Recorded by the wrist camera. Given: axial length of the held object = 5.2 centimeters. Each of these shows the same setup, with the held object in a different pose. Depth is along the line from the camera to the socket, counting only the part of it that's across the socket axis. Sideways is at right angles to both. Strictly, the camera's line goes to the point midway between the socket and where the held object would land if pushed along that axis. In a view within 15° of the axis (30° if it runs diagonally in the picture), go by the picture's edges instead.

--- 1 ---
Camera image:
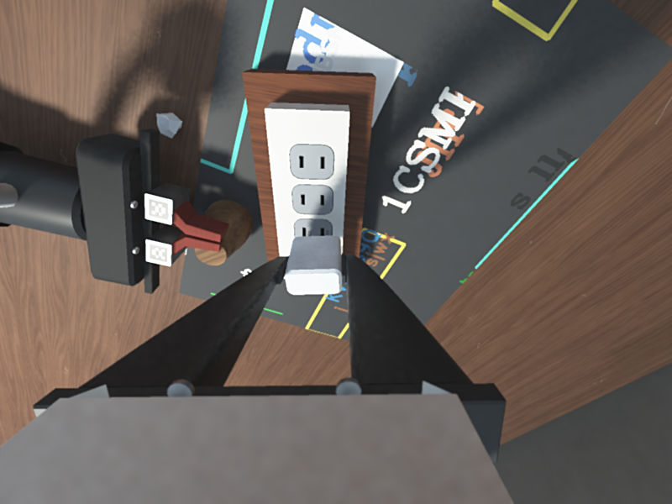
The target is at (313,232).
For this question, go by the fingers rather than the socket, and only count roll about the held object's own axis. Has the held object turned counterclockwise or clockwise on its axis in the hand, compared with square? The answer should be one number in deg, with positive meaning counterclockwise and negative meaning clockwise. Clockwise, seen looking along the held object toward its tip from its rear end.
1

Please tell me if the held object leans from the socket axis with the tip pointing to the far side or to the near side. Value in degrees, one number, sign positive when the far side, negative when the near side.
0

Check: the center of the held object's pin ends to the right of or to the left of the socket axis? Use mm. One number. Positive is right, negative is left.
4
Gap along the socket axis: 2 mm

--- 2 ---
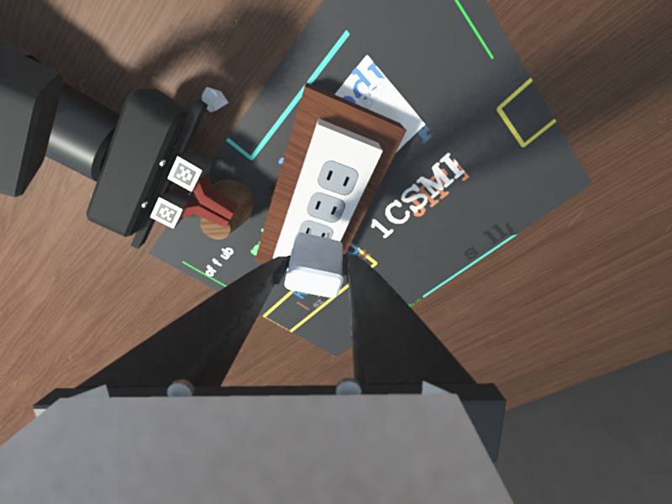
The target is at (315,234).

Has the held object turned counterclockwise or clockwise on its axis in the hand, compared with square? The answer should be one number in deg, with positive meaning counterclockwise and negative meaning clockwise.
-17

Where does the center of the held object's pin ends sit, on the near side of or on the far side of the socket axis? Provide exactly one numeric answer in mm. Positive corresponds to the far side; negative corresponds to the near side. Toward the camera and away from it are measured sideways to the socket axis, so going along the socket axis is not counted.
-16

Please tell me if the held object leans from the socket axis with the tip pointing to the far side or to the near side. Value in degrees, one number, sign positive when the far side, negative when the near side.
-1

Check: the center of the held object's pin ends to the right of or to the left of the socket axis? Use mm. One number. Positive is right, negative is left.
2
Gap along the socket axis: 25 mm

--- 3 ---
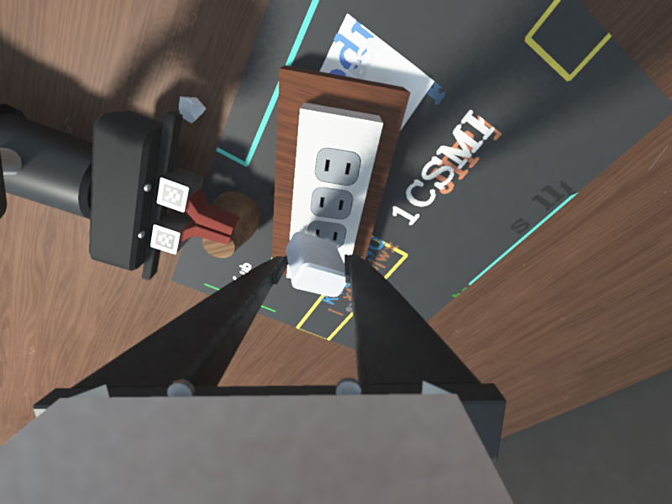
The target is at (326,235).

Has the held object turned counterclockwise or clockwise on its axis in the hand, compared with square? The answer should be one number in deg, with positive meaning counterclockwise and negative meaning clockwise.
-31

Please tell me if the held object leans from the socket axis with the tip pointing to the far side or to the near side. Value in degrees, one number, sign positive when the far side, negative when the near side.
3

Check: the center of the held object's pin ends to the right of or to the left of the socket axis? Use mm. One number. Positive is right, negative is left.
-13
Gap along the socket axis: 2 mm

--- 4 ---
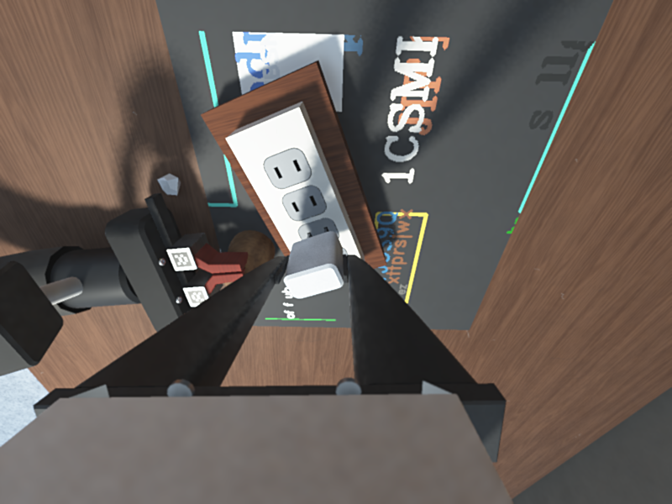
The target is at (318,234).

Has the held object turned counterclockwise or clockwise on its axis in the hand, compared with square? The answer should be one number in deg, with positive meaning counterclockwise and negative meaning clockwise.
19

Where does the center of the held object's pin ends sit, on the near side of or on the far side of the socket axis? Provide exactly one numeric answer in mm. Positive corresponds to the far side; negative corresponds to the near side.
0

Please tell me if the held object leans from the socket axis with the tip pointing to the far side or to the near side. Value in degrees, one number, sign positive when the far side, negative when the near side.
0

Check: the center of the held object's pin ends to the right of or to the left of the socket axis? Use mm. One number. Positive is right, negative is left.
0
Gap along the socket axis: 0 mm

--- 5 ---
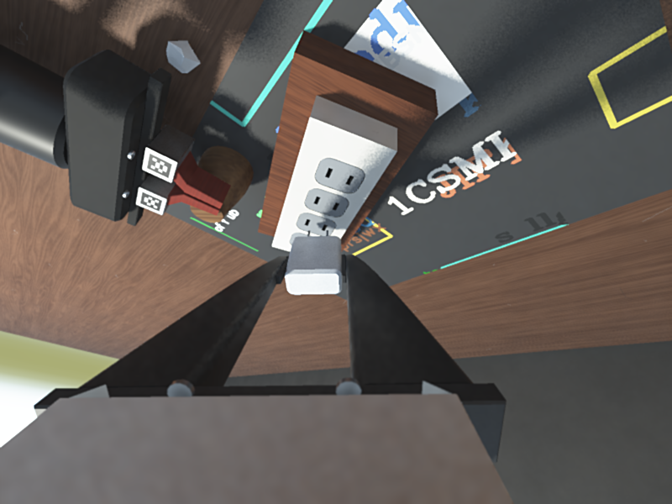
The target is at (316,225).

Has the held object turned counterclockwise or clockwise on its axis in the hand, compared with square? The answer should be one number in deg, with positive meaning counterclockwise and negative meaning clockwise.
0

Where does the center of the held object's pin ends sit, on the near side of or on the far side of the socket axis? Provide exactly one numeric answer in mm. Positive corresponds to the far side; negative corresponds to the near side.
1

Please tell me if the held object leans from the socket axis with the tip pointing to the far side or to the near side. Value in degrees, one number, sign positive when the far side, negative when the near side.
22

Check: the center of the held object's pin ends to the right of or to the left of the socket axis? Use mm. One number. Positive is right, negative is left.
3
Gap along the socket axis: 7 mm

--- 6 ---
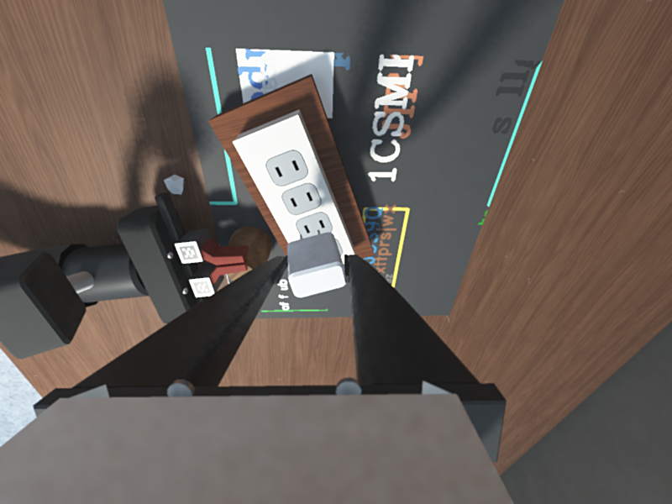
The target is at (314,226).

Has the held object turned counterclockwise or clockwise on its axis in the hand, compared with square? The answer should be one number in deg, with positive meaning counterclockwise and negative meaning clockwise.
10

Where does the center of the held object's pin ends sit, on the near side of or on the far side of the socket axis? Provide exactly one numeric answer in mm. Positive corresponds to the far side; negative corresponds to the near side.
-7

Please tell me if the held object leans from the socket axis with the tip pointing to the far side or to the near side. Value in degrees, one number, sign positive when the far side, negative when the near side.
2

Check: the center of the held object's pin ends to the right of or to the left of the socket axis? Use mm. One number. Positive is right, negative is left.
-3
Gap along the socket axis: 25 mm

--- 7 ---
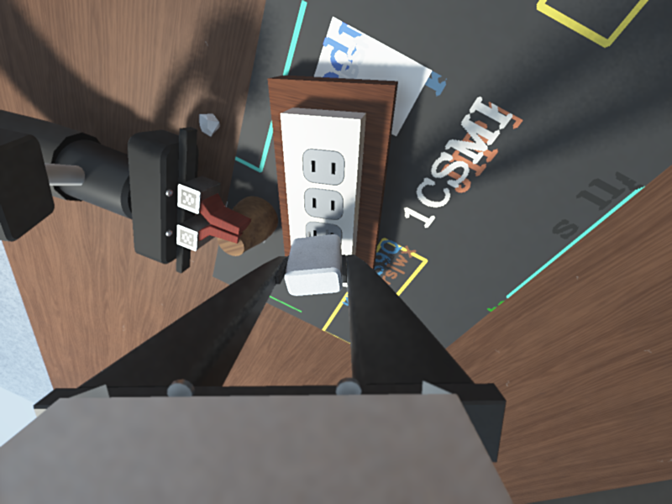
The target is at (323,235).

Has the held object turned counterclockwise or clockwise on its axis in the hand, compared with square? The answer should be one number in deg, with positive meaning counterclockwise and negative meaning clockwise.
5

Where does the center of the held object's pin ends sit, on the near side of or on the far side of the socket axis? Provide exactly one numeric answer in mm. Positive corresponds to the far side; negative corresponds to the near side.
-2

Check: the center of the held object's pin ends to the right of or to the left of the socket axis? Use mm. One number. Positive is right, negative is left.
-4
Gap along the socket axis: 3 mm

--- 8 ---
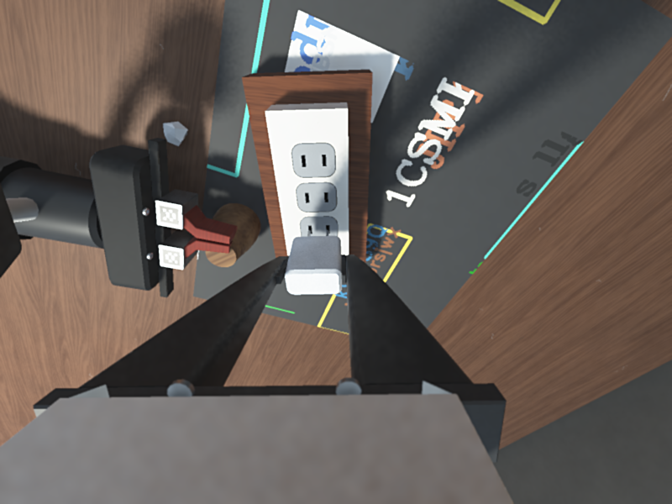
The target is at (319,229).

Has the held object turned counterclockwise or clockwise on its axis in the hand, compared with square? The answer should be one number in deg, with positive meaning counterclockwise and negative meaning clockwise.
0

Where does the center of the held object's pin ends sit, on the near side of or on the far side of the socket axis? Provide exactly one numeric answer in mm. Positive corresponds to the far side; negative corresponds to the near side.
0

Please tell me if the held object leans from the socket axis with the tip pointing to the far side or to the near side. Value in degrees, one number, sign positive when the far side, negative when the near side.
0

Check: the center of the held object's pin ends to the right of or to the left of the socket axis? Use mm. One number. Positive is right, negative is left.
0
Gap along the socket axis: 6 mm
